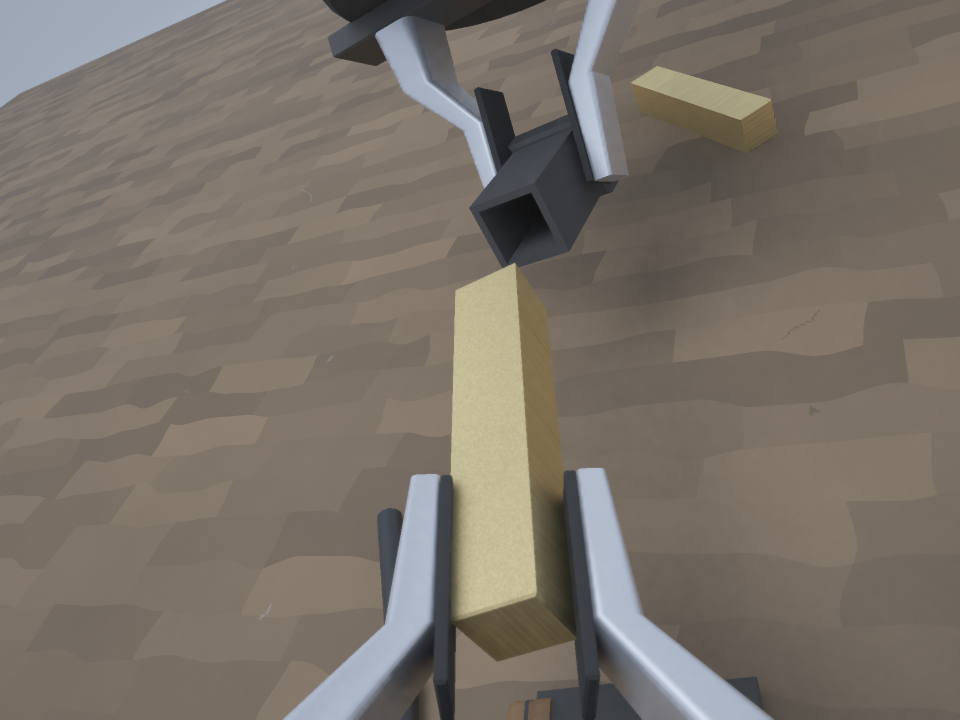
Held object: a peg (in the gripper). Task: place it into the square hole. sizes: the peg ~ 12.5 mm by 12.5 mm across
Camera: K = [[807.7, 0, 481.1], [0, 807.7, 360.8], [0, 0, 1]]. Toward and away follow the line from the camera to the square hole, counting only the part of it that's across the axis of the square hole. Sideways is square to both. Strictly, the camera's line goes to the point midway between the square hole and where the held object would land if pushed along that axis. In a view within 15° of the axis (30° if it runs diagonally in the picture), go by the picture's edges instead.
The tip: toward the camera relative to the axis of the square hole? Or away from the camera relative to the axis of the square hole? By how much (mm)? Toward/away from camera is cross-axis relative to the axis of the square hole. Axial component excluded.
toward, 2.4 mm
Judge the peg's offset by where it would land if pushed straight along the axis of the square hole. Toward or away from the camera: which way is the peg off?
Toward the camera
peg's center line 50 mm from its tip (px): x=510, y=519
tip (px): x=501, y=298
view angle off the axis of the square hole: 34°
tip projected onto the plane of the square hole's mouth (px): x=542, y=233
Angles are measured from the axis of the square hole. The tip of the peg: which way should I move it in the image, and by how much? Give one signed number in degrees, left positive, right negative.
-21°
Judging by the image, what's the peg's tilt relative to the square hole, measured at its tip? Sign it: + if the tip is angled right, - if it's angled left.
-21°
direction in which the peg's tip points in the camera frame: [-0.01, -0.68, 0.73]
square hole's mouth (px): x=518, y=229
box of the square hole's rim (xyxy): [478, 192, 559, 264]
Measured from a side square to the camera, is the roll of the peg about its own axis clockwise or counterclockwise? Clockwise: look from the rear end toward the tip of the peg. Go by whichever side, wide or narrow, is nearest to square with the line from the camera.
counterclockwise
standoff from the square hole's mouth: 25.8 mm
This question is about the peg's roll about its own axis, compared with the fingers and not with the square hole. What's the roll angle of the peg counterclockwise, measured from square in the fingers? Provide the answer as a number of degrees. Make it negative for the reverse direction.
27
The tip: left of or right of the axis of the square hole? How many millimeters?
right, 4.6 mm
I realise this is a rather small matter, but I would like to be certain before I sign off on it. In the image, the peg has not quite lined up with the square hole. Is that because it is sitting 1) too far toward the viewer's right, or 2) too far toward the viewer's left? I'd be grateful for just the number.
1
